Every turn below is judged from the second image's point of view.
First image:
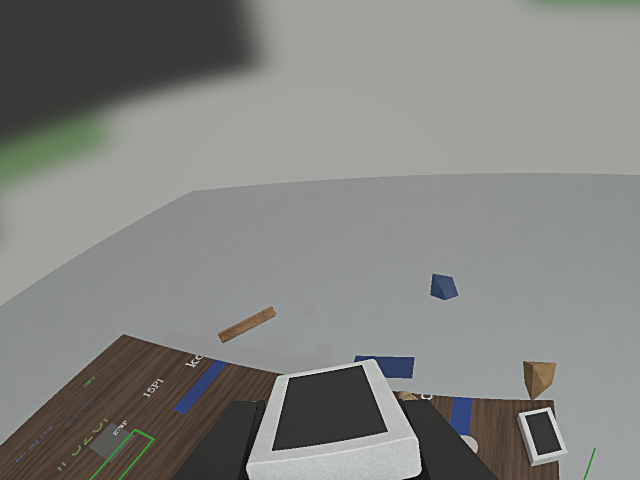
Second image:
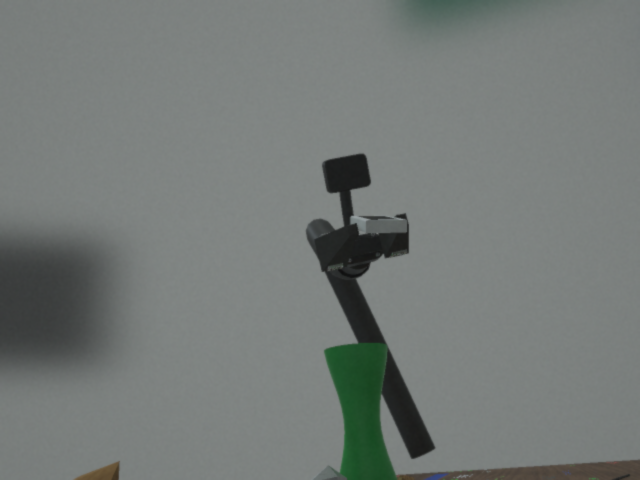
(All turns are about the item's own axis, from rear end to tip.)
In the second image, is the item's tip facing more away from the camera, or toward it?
toward

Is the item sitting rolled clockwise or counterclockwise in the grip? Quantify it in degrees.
clockwise, 11 degrees
